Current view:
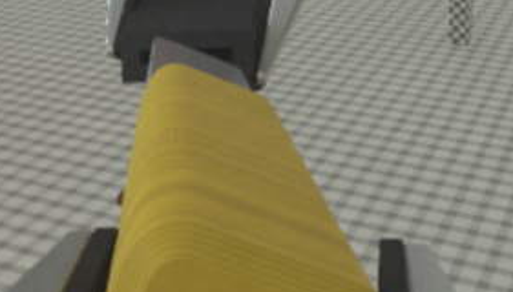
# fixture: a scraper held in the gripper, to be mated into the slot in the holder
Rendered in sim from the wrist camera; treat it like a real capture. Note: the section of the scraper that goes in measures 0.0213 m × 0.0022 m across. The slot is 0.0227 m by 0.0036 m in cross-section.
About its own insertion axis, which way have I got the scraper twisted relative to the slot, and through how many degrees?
Clockwise, through 24 degrees.
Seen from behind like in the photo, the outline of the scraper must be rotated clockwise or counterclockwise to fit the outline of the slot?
counterclockwise
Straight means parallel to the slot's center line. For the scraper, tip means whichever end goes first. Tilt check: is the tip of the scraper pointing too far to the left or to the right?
left
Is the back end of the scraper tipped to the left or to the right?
right
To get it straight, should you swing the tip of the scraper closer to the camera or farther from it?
closer
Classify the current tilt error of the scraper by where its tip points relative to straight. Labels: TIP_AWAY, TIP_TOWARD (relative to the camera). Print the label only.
TIP_AWAY
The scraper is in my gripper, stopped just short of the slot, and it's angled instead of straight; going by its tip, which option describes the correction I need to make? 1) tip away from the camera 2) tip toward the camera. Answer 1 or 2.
2
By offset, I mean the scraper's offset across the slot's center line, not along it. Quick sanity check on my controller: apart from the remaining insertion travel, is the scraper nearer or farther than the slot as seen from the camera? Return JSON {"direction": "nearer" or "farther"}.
{"direction": "nearer"}
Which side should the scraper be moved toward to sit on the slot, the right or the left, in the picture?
left
